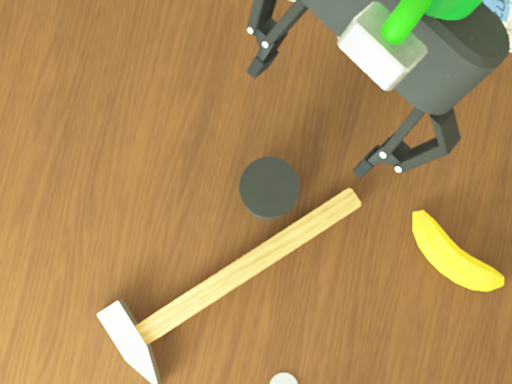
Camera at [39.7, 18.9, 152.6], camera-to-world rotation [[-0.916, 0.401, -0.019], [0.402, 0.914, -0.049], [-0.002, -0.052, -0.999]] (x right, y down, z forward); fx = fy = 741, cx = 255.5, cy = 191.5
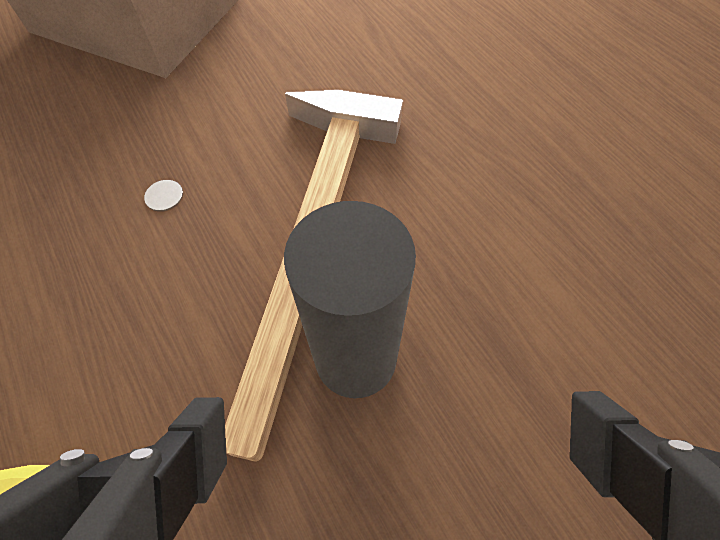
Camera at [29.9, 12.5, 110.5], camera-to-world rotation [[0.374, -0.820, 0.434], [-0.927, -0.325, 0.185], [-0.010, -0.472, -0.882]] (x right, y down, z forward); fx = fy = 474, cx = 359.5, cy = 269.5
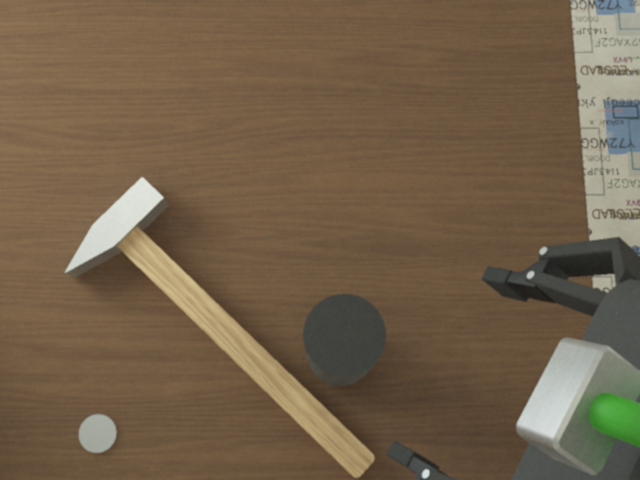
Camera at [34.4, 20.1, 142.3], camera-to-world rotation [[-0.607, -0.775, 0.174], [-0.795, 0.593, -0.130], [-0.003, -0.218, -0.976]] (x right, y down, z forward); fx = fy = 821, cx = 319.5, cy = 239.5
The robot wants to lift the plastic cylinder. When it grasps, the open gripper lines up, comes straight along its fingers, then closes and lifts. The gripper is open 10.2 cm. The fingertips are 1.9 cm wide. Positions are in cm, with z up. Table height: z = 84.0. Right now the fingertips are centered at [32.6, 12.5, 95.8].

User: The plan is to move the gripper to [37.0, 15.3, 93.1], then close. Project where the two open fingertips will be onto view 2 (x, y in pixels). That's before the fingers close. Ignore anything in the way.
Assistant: [238, 309] and [493, 304]

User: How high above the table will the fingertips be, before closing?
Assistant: 9.1 cm

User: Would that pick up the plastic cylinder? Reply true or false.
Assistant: true

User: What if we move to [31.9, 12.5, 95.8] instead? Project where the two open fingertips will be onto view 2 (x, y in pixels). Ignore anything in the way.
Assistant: [214, 453] and [565, 448]

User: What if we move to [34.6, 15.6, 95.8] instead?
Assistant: [173, 335] and [485, 330]
